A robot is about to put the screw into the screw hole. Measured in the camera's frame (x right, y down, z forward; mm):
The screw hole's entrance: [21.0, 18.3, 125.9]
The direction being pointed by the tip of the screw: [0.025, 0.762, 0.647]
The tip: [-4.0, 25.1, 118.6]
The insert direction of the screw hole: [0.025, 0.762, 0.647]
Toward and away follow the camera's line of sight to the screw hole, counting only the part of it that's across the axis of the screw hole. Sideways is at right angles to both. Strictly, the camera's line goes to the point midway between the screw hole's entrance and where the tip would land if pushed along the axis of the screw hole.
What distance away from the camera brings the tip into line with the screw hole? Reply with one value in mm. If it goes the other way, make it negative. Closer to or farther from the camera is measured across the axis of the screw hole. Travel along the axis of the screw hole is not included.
+12
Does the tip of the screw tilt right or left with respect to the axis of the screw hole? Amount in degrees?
0°
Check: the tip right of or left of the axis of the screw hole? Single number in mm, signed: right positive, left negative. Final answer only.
-24
